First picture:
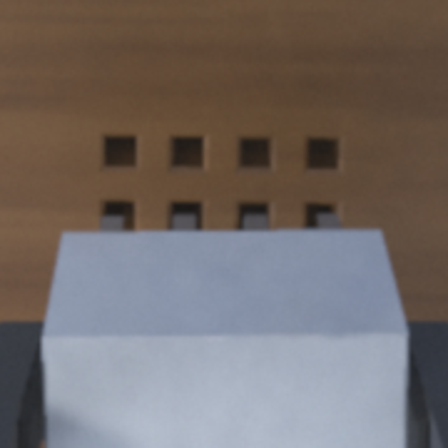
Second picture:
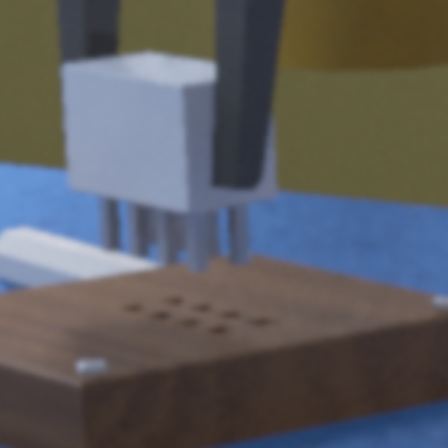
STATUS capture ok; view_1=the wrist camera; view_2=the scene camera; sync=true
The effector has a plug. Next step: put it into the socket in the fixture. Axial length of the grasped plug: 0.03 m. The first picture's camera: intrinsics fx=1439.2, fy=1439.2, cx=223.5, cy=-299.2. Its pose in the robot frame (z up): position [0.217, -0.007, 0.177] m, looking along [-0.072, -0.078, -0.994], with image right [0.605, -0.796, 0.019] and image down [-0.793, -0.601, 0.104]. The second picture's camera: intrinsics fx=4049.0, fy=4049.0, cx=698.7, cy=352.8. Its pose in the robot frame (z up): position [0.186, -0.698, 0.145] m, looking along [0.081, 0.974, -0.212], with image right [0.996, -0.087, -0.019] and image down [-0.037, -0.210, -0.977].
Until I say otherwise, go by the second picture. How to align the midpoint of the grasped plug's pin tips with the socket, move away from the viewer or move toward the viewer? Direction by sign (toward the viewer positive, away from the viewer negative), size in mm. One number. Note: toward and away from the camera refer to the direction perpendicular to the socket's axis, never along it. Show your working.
The second picture: leading end at [175, 257], socket at [199, 314]
The first picture: leading end at [220, 259], socket at [221, 186]
Let g be the gap along the axis, d the offset away from the second picture's camera, and s the offset to the right in the second picture
s ≈ -3.4 mm
In the second picture it looks 9.4 mm out along the axis: 0.98 g + 0.2 d = 9.4
In the first picture it looks -0.4 mm across the axis (right is positive): -0.8 d + 0.6 s = -0.4
Solving: g = 10.0 mm, d = -2.0 mm
So: -2.0
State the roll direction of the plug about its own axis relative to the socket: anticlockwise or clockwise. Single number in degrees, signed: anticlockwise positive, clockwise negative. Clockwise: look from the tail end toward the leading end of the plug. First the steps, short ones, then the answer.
Across its leading end, its midline runs from [148, 261] to [201, 252]
Matched to the socket, that would run from [147, 261] to [202, 252]
So it's rolled about 1° anticlockwise
So: 1
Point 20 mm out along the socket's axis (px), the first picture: [224, 270]
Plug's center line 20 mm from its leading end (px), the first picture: [223, 360]
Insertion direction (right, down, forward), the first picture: [-0.02, -0.10, 0.99]
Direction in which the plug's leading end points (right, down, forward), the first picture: [-0.02, -0.11, 0.99]
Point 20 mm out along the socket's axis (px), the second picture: [193, 192]
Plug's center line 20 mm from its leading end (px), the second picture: [168, 133]
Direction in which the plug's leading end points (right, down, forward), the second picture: [0.02, 0.98, 0.22]
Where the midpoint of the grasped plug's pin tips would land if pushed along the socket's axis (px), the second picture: [178, 317]
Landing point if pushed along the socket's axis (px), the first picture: [219, 218]
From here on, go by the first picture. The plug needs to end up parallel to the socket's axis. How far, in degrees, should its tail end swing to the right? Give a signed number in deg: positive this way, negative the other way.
0
